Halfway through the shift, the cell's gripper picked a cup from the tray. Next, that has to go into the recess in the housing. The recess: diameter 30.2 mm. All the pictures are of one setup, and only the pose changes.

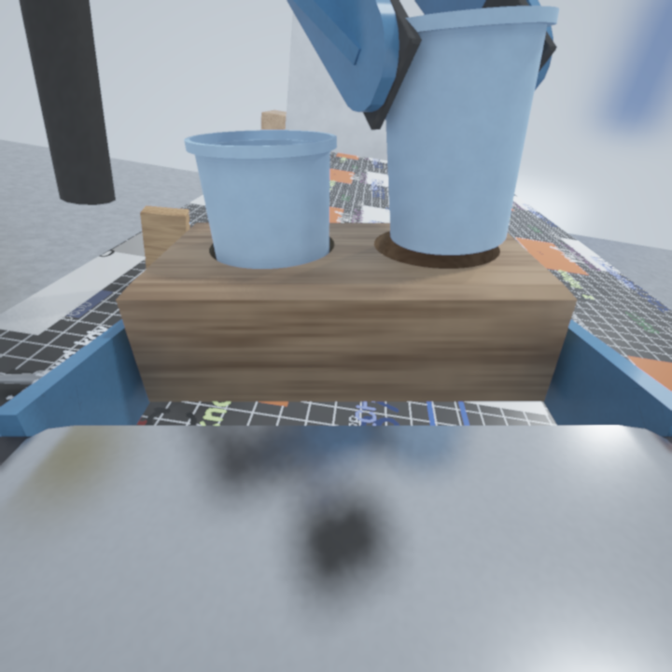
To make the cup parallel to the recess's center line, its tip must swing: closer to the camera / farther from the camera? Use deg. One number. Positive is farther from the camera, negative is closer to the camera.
-2
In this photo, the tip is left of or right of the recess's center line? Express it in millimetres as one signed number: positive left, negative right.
-2.2
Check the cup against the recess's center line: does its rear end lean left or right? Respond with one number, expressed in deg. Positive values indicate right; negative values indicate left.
-3
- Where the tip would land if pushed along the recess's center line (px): (444, 248)
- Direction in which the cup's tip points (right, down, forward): [0.06, 0.84, 0.54]

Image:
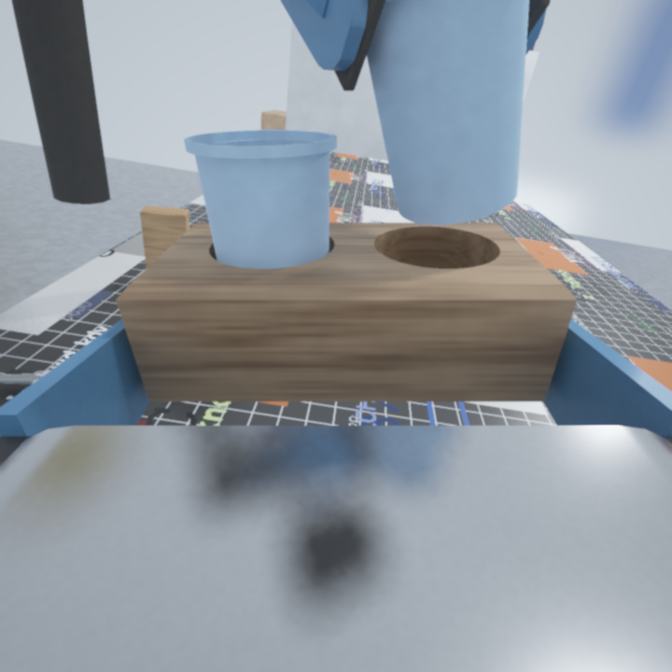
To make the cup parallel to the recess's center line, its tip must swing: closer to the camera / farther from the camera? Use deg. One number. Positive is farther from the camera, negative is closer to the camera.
-10
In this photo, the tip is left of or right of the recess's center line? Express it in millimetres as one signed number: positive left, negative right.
-3.1
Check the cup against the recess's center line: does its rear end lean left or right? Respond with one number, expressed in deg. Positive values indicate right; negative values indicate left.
-11
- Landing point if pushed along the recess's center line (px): (448, 246)
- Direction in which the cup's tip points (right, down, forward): [0.23, 0.77, 0.60]

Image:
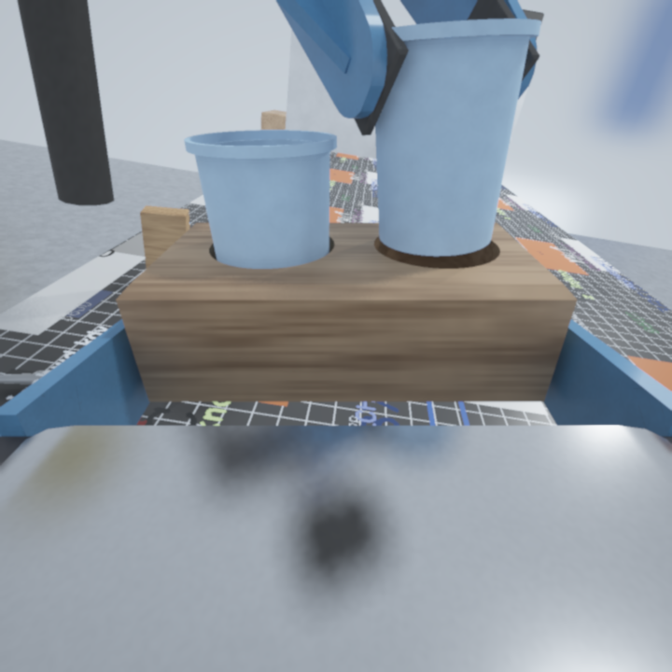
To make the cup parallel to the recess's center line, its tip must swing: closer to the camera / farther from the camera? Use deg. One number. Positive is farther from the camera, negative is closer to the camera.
-2
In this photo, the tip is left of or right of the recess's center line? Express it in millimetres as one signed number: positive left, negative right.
0.7
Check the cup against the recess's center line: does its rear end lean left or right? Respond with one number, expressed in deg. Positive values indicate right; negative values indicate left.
-2
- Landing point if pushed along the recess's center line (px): (432, 245)
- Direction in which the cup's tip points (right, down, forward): [0.04, 0.84, 0.53]

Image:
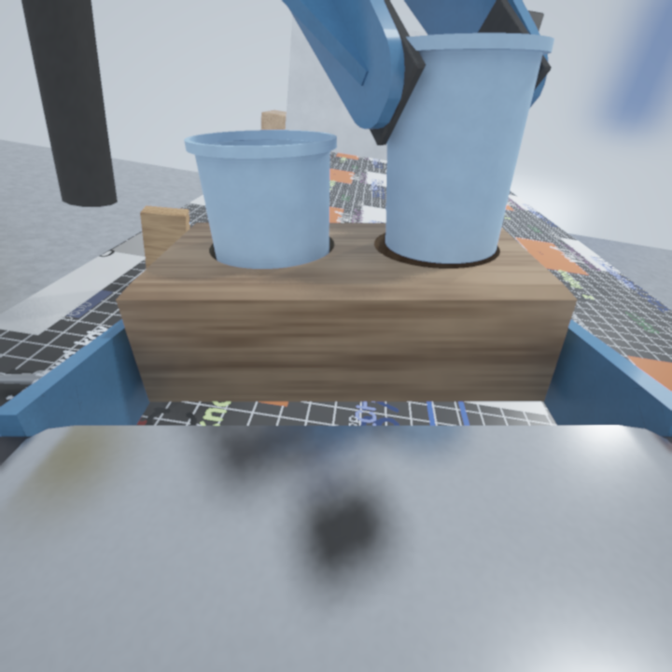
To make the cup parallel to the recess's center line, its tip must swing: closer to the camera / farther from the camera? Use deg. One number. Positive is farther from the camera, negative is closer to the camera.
0
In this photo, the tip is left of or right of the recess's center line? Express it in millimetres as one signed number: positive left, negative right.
-0.9
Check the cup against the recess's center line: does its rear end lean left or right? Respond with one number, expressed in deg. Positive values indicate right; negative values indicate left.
0
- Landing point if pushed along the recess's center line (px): (439, 245)
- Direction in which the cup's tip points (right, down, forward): [0.00, 0.86, 0.52]

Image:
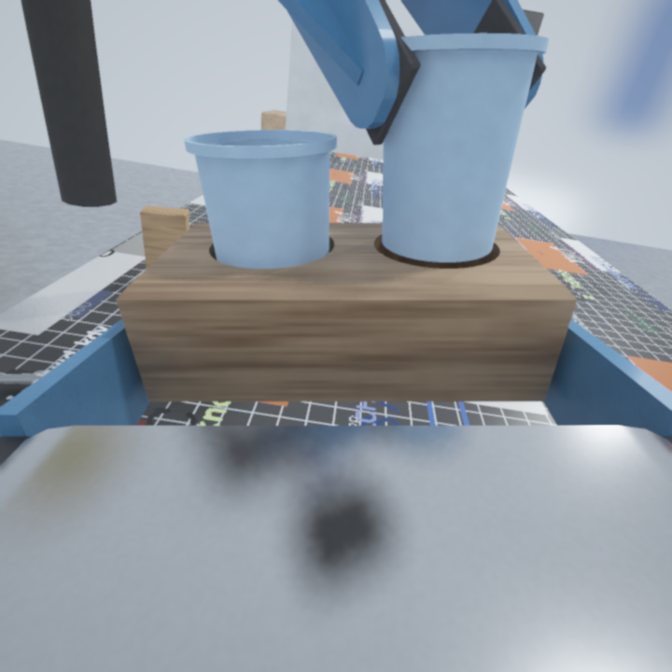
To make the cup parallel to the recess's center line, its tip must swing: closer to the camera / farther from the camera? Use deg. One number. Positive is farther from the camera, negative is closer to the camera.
0
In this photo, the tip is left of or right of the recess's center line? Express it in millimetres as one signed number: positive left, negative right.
0.0
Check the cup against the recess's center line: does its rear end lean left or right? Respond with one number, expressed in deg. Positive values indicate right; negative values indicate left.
0
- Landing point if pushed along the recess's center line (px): (435, 244)
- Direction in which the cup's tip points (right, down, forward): [0.00, 0.86, 0.52]

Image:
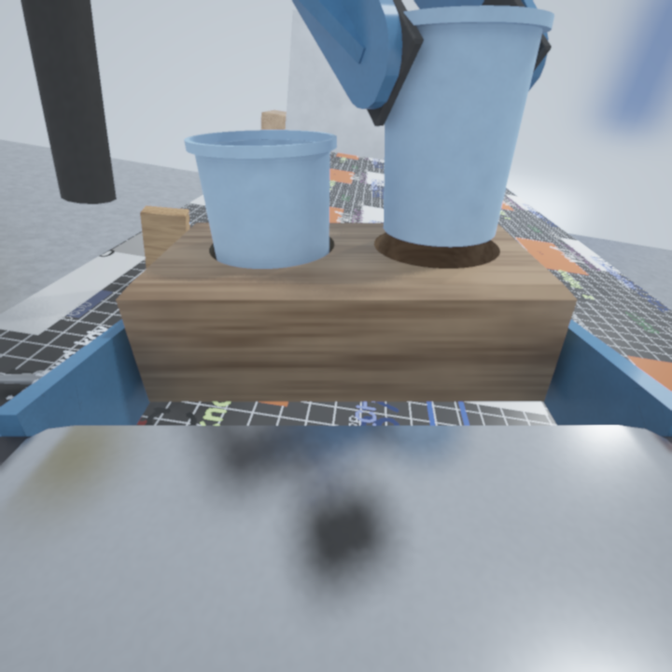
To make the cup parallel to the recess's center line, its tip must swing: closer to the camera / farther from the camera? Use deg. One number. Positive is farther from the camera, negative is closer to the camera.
0
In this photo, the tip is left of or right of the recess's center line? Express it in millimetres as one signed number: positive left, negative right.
-0.1
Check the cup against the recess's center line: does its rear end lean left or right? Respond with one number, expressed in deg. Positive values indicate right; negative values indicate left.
0
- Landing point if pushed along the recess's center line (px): (436, 244)
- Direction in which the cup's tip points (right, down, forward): [0.00, 0.86, 0.51]

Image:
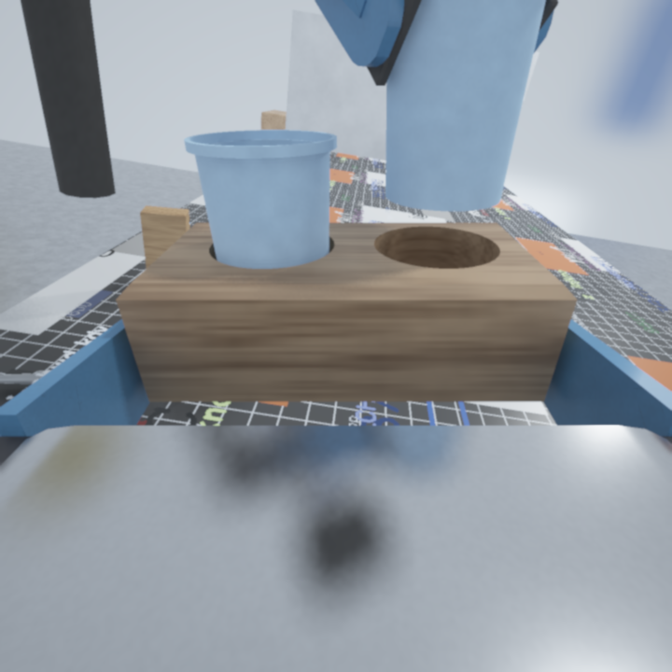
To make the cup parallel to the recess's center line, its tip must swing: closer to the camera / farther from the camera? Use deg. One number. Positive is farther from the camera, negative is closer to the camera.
0
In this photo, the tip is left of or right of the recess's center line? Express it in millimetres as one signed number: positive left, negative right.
0.0
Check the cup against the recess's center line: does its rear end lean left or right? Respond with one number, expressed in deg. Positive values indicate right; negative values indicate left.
0
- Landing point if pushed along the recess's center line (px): (436, 242)
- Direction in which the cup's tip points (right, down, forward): [0.00, 0.86, 0.52]

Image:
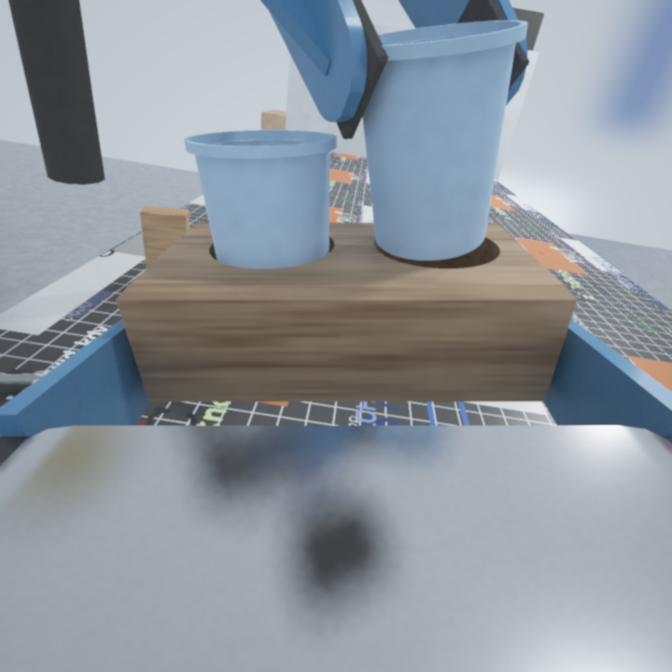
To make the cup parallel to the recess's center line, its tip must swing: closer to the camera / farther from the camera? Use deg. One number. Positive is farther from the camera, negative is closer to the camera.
-9
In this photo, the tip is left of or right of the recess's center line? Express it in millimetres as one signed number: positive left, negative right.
1.9
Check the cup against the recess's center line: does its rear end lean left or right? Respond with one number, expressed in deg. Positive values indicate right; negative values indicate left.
-4
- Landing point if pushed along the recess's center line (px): (427, 242)
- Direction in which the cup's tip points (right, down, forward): [0.11, 0.77, 0.63]
